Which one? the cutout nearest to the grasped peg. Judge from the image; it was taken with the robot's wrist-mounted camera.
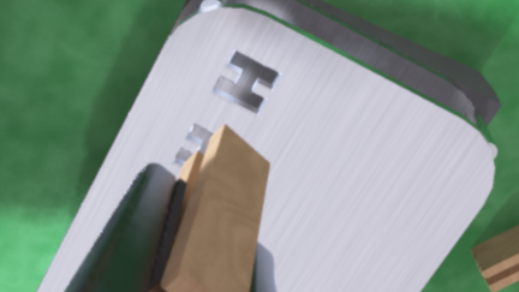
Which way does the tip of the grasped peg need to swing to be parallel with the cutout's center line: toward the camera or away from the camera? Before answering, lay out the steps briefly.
If it were straight, the grasped peg would be seen about 29° from end-on
It's seen about 27° from end-on
Its rear end leans 29 - 27 = 2° toward the camera, so its tip points away from the camera
Final answer: toward
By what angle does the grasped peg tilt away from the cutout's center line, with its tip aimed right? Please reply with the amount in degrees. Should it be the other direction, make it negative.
1
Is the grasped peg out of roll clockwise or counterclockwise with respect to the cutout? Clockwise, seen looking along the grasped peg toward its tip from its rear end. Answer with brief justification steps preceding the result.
Across its tip, its midline runs from (207, 144) to (247, 179)
Matched to the cutout, that would run from (203, 149) to (251, 174)
So it's rolled about 15° clockwise
Final answer: clockwise
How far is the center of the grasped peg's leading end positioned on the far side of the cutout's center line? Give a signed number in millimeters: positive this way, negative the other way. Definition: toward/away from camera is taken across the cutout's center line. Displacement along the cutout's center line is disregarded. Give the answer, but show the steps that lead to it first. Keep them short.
Tip at (227, 161), cutout at (246, 83)
Gap along the axis ≈ 42.8 mm
Pushed straight in, it lands at (248, 69)
Its miss has a component of 14.0 px toward the camera
Scale that way ≈ 4.17 px/mm
Offset = 14.0 / 4.17 = 3.4 mm
Final answer: -3.4
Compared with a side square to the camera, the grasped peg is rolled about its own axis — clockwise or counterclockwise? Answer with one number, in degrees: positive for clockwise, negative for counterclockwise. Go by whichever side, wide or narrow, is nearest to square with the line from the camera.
28
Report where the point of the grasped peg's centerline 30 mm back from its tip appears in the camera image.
(201, 256)
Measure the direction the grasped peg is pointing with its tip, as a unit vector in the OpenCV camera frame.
[0.02, -0.34, 0.94]
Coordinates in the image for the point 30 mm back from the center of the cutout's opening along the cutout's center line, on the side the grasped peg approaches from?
(232, 145)
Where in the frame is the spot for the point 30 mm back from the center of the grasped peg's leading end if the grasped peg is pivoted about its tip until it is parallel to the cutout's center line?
(204, 263)
